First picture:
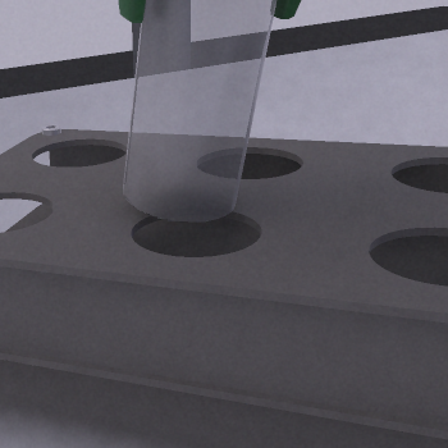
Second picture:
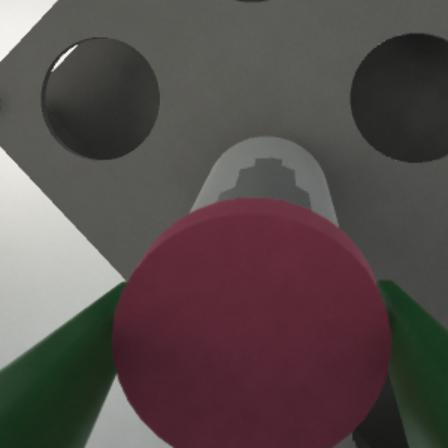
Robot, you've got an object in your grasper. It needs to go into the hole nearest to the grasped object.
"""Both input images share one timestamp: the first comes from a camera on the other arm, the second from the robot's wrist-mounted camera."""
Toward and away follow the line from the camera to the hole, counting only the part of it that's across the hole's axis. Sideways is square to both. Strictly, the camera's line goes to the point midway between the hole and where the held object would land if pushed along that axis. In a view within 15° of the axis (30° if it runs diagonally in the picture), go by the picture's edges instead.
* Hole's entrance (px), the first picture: (195, 230)
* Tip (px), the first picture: (178, 199)
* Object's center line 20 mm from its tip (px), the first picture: (190, 122)
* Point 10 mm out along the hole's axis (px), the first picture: (195, 189)
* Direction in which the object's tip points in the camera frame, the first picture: [-0.07, 0.82, 0.57]
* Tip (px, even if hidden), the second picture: (267, 195)
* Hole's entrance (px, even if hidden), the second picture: (253, 258)
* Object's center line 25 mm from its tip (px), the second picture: (262, 238)
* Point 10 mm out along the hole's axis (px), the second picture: (246, 272)
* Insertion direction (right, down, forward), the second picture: [0.09, 0.00, 1.00]
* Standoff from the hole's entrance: 0.0024 m
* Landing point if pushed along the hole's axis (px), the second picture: (268, 193)
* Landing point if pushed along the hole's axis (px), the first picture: (178, 208)
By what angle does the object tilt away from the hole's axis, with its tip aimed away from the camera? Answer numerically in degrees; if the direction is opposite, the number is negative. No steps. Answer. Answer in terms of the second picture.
-5
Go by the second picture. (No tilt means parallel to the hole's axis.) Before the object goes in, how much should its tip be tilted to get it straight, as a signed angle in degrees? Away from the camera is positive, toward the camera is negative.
+5°
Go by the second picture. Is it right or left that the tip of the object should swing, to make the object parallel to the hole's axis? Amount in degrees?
9° right
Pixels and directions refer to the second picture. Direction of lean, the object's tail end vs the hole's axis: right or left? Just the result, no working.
Right
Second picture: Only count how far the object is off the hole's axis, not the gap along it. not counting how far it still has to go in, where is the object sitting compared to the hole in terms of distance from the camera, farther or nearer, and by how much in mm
nearer, 15.2 mm
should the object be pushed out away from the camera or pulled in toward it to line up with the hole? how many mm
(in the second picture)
pushed out away from the camera, 15.2 mm
